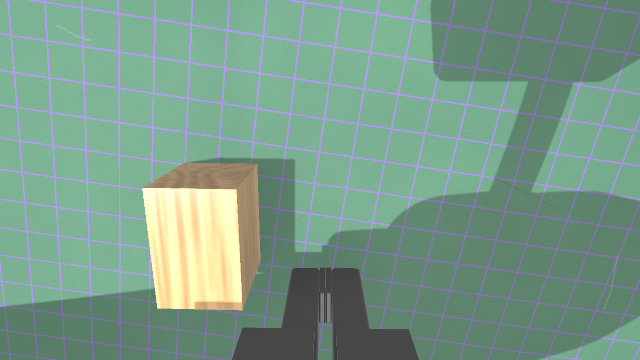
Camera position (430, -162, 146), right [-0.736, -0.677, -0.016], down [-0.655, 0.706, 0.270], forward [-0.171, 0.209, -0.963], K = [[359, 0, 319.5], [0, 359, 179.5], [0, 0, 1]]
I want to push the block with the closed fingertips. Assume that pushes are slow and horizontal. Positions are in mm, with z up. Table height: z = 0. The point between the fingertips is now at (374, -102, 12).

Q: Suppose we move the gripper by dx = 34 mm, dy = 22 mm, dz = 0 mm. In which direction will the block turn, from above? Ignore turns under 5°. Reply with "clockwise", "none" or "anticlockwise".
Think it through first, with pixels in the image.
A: The push goes from (325, 281) to (229, 265).
In the image, it goes mostly left.
The center of mass is at (211, 230). Projected to the push's height, it's at (215, 224).
The push's line passes below the center of mass.
Pushing left, below the center of mass, turns it clockwise.
Answer: clockwise

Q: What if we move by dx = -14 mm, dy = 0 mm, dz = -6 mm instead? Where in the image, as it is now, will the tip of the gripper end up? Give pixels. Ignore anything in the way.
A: (347, 293)
